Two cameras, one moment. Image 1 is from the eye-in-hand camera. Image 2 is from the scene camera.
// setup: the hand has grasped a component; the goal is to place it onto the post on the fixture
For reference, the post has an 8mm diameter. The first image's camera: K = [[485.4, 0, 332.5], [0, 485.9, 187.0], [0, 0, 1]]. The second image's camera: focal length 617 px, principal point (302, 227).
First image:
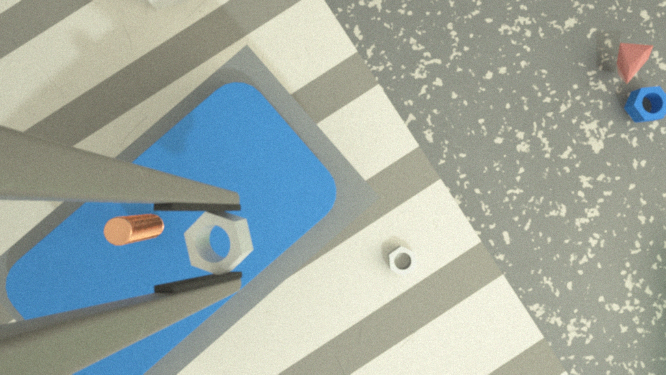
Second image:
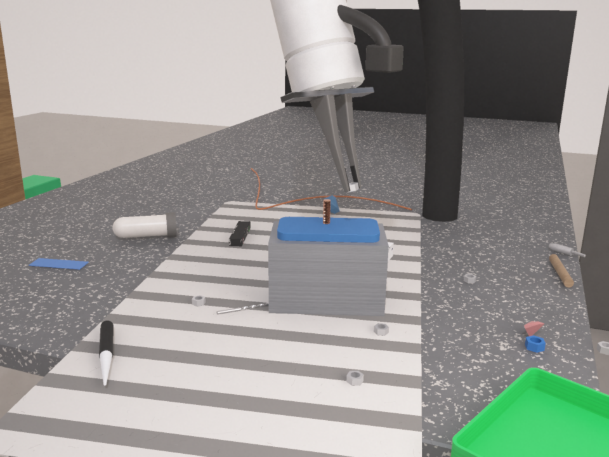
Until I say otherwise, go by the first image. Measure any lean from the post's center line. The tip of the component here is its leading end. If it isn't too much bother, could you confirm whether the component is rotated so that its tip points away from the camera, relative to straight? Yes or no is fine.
No
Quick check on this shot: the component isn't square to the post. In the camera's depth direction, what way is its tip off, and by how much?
Toward the camera, 14°
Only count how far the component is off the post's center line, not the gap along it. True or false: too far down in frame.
True
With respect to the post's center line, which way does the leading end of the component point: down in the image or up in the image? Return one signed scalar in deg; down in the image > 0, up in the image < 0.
-1
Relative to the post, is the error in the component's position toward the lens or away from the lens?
Toward the lens
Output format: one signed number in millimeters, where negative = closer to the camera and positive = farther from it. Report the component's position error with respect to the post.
-32.4
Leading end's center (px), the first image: (225, 239)
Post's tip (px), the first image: (117, 231)
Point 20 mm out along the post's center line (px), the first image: (79, 236)
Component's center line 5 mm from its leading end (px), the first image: (216, 242)
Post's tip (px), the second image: (327, 200)
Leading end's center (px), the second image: (351, 190)
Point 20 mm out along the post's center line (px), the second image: (327, 181)
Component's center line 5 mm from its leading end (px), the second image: (350, 185)
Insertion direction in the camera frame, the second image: [-0.01, 0.94, 0.33]
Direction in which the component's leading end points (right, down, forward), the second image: [0.20, 0.96, 0.21]
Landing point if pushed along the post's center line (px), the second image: (351, 206)
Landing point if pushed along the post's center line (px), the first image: (239, 234)
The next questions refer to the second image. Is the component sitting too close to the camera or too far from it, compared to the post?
Too close
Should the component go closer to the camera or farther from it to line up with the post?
Farther
